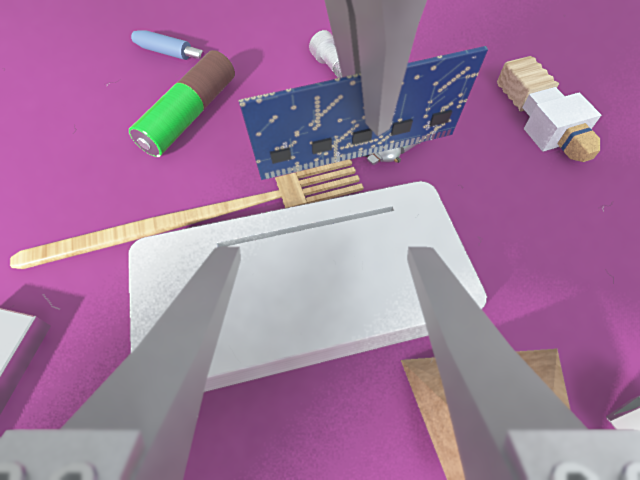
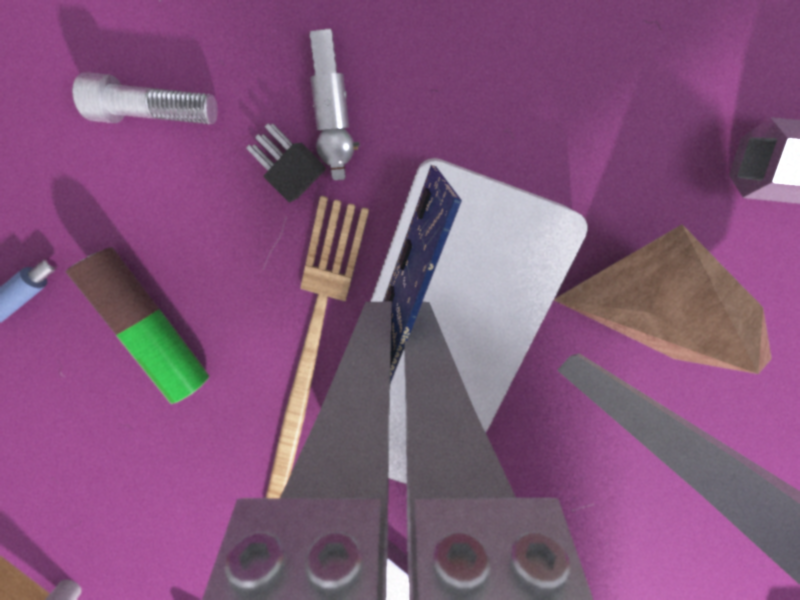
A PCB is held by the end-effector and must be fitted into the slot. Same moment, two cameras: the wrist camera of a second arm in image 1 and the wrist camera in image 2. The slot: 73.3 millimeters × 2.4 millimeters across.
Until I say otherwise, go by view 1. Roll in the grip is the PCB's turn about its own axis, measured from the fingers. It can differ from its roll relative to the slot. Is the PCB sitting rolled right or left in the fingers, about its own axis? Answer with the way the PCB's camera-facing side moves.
Left

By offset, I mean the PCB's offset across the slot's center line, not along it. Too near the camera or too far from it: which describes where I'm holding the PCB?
Too far from it.

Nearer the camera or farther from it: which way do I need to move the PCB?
Nearer the camera.

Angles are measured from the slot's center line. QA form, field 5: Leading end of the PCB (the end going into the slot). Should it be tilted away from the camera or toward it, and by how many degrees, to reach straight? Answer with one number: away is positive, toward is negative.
-8°

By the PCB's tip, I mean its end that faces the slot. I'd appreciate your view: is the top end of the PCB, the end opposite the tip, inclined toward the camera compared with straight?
Yes

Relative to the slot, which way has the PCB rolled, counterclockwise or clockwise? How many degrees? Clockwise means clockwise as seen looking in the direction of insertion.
1° counterclockwise

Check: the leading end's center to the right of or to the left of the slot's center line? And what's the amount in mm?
18.7 mm right

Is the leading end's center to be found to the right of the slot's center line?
Yes

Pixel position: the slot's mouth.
(307, 226)

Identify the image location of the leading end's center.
(358, 155)

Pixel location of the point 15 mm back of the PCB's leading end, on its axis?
(360, 129)

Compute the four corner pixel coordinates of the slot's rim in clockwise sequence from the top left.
(218, 242), (390, 206), (392, 210), (219, 247)

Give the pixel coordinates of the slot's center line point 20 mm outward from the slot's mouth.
(305, 196)

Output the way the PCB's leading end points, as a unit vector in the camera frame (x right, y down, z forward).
[0.01, 0.39, 0.92]

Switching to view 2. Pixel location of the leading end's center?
(391, 283)

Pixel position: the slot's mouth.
(396, 318)

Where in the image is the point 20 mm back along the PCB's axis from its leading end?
(394, 314)

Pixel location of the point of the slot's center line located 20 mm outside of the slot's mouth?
(393, 341)

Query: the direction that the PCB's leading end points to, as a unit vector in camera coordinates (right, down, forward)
[-0.05, -0.41, 0.91]

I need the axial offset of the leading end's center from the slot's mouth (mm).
28.3

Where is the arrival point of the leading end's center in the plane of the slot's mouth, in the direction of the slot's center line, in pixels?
(397, 258)

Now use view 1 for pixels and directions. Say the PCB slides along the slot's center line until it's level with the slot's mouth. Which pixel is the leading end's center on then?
(353, 201)

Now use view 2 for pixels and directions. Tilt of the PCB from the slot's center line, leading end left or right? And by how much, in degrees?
7° left

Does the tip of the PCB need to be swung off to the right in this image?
Yes.
